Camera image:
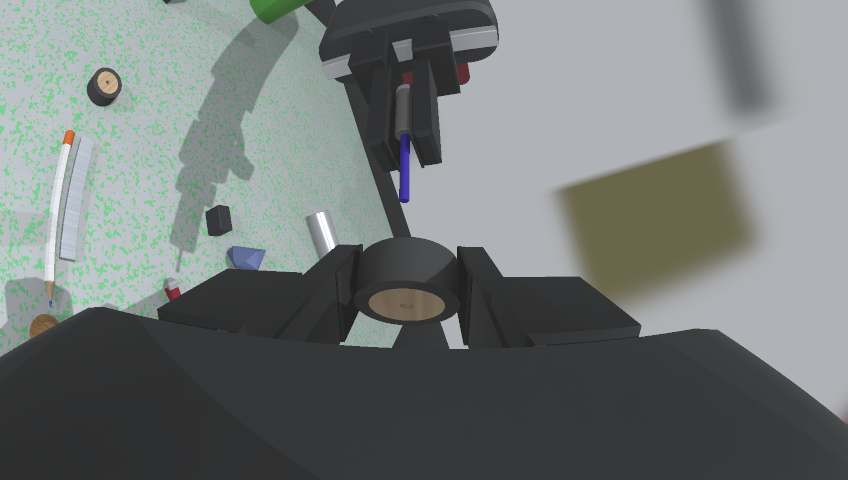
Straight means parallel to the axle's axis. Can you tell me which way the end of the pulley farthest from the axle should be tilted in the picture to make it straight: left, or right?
Right
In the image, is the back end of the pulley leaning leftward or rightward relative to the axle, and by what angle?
Leftward, 3°
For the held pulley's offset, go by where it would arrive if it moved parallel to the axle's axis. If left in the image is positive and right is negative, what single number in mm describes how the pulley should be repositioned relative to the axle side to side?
+1.5 mm
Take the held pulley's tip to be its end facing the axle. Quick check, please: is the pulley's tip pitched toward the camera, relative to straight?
No
